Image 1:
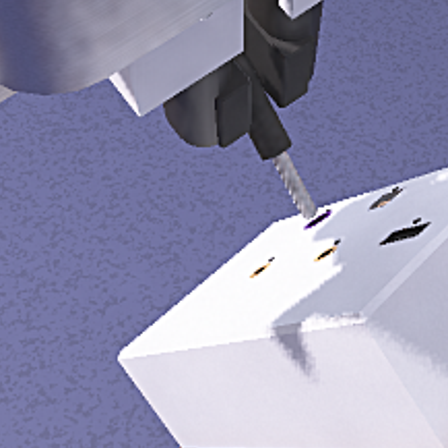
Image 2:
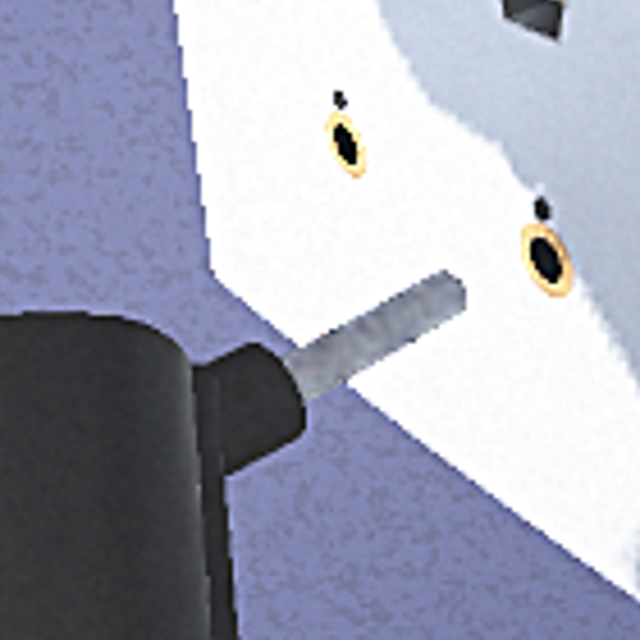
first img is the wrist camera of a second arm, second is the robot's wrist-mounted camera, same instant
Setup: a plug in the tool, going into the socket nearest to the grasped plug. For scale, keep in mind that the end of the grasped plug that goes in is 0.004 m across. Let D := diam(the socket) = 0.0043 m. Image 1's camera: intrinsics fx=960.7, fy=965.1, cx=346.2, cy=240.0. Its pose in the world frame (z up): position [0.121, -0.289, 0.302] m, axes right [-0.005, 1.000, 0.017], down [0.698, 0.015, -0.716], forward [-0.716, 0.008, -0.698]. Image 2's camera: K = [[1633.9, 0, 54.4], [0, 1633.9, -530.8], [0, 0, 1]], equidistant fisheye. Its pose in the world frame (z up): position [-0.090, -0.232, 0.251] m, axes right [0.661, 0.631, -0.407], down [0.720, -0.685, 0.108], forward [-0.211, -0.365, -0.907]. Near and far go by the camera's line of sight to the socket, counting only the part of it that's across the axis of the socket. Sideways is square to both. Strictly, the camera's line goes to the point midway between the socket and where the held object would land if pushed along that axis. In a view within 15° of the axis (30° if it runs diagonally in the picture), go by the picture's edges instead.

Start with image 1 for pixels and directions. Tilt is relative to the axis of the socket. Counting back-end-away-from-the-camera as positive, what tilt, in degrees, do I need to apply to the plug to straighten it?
5.8 degrees
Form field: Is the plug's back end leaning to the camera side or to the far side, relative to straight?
The back end leans 5.8° to the camera side.
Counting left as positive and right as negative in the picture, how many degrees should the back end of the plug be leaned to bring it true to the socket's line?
4.4°
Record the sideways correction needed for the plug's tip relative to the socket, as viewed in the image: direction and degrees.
Right, 4.4°
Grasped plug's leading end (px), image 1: (311, 216)
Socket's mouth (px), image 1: (325, 254)
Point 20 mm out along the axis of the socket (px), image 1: (280, 184)
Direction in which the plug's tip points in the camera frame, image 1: [0.44, 0.84, 0.33]
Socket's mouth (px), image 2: (545, 259)
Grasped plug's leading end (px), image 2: (455, 288)
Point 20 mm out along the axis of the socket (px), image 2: (337, 359)
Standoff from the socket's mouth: 9.5 mm
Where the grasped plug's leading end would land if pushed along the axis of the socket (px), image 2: (550, 241)
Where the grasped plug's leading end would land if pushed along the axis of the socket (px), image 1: (332, 248)
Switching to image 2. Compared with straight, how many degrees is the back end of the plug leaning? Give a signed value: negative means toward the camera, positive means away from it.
-5.8°
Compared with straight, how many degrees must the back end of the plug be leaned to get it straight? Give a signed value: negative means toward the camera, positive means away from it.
+5.8°
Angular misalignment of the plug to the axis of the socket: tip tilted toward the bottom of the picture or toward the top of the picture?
Up
